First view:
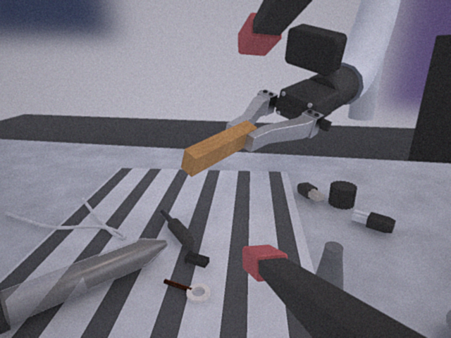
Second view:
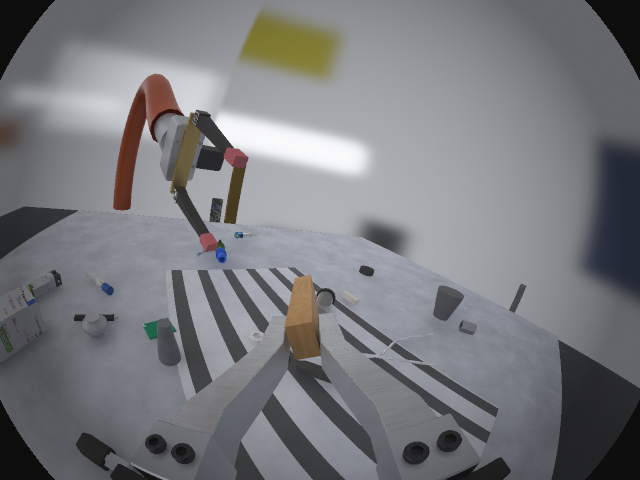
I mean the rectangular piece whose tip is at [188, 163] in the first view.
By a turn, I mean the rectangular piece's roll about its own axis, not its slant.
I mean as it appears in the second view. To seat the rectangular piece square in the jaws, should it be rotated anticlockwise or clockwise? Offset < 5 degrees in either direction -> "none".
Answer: Clockwise
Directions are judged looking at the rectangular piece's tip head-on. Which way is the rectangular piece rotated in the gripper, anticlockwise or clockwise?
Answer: Clockwise
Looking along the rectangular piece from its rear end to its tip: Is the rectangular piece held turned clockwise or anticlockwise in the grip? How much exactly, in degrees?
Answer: Anticlockwise, 9 degrees
